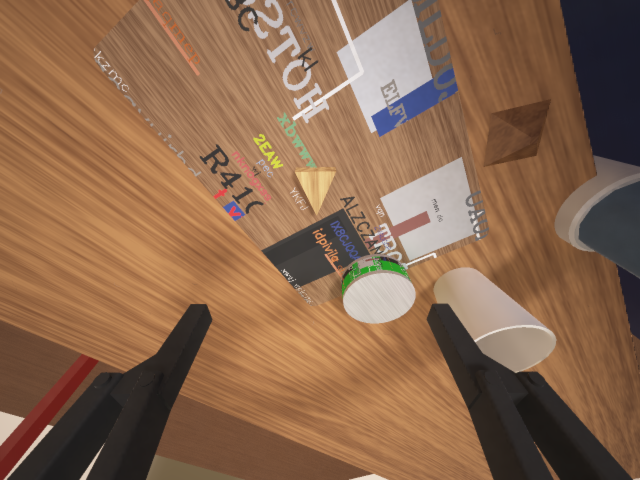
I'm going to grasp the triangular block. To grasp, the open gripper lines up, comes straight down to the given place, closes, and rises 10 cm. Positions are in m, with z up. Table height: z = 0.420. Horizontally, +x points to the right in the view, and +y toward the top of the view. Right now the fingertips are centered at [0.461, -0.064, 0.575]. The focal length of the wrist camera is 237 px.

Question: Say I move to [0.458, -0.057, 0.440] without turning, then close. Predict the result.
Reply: A finger catches its edge, and pushes it aside.
